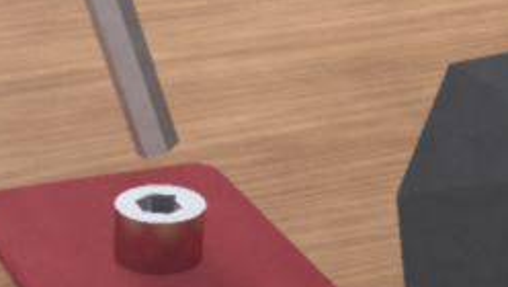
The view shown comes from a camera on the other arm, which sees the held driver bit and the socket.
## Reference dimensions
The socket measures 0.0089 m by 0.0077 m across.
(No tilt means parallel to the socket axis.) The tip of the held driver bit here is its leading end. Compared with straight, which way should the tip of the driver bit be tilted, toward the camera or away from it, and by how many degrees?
Away from the camera, 4°
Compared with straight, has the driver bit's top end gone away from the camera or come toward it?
Away
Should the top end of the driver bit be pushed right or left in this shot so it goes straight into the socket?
Right.
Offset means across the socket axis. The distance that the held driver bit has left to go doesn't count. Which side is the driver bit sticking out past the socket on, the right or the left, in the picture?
left
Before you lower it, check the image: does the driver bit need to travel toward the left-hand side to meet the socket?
No
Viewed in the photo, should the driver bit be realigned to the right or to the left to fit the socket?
Right
